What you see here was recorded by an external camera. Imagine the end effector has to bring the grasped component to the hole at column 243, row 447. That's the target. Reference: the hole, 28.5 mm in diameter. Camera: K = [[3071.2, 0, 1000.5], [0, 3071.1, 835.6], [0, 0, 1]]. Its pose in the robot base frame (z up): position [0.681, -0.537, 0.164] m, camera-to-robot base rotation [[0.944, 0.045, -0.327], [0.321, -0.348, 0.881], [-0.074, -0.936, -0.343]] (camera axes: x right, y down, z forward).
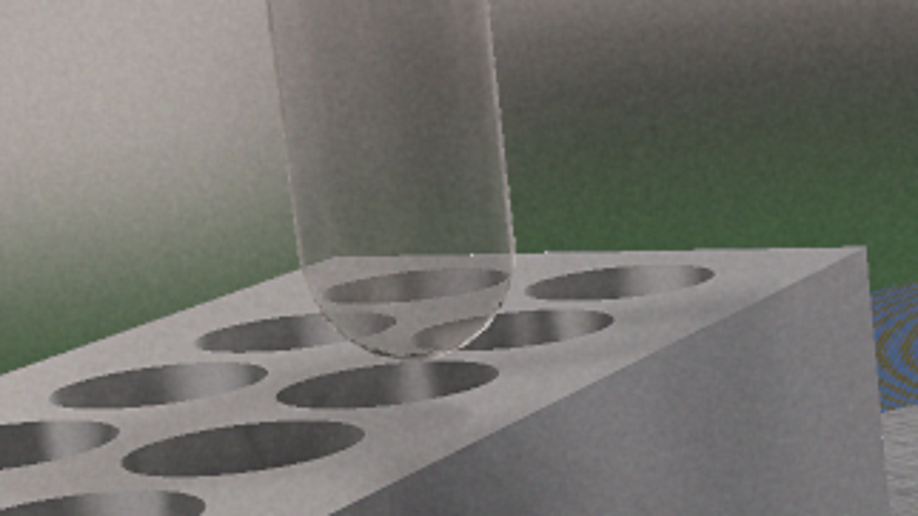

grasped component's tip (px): (420, 356)
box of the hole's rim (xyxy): [120, 420, 363, 477]
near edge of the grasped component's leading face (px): (421, 360)
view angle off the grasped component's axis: 80.4°
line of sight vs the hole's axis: 78.5°
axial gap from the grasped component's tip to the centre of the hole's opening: 7.4 mm
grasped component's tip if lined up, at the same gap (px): (233, 386)
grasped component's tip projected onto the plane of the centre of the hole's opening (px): (428, 416)
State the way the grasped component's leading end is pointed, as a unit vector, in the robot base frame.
[-0.01, -0.02, -1.00]
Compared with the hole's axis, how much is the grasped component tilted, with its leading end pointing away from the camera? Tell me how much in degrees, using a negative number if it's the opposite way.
-0.6
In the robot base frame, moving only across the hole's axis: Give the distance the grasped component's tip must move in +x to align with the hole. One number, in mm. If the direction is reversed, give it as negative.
-16.0
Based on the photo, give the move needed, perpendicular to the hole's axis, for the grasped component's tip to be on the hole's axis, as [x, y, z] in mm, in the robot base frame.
[-16.0, -16.0, 0.0]
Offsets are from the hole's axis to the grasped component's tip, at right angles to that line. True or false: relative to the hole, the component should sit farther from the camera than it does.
False
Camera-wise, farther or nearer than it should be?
Farther
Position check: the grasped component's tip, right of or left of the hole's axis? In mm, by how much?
22.1 mm right
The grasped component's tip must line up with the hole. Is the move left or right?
left
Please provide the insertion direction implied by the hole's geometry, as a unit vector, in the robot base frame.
[0.00, 0.00, -1.00]
